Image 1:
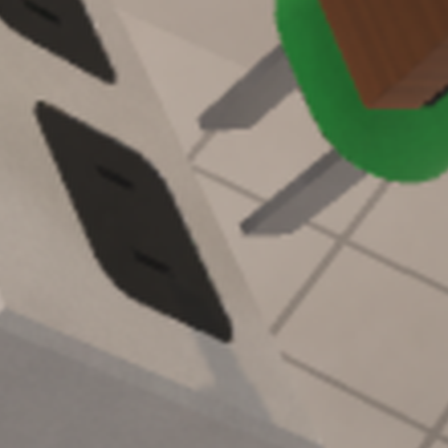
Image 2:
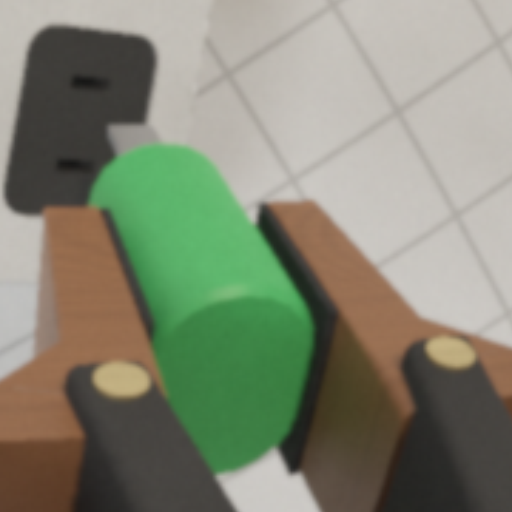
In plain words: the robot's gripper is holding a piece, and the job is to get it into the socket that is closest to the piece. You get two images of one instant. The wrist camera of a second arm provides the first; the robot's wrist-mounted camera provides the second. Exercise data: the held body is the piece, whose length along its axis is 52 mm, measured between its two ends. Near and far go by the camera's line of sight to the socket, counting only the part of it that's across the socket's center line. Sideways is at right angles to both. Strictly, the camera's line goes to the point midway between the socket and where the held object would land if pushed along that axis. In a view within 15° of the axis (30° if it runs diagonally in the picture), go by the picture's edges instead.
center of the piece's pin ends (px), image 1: (241, 178)
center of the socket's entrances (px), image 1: (135, 220)
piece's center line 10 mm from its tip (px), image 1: (307, 122)
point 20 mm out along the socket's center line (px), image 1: (289, 95)
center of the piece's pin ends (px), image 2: (125, 170)
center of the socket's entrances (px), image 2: (83, 125)
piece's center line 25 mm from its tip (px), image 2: (166, 258)
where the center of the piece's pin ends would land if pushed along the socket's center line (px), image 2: (84, 150)
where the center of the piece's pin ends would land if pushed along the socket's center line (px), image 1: (152, 249)
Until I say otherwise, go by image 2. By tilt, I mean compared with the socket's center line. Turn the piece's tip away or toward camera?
toward
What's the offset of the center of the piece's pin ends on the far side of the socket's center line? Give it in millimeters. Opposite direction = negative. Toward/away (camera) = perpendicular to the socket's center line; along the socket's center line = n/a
2.1
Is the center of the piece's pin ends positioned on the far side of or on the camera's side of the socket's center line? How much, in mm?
2.1 mm to the far side
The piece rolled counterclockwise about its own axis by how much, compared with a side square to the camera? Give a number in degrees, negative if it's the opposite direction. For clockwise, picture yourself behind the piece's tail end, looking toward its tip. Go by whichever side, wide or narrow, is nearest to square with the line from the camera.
-28
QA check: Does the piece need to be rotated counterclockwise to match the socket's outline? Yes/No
No
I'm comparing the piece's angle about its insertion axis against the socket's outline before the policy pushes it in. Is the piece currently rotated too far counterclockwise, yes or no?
Yes.
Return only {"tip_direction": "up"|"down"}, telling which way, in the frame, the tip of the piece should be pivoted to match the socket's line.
{"tip_direction": "down"}
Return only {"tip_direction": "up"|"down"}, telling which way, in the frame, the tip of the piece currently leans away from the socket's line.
{"tip_direction": "up"}
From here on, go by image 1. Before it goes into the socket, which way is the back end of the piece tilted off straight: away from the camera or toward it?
The back end is tilted 22° toward the camera.
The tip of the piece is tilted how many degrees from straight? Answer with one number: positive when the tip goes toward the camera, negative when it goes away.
-22°
